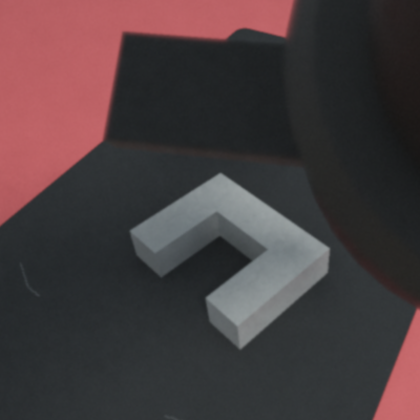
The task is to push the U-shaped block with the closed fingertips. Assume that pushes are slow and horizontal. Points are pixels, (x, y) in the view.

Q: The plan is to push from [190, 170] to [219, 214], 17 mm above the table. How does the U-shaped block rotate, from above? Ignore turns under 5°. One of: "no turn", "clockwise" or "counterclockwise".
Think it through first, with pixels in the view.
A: In the view, it goes mostly down.
The center of mass is at [236, 246]. Projected to the push's height, it's at [235, 239].
The push's line passes through the center of mass.
Pushing down, through the center of mass, slides it with almost no turn.
Answer: no turn
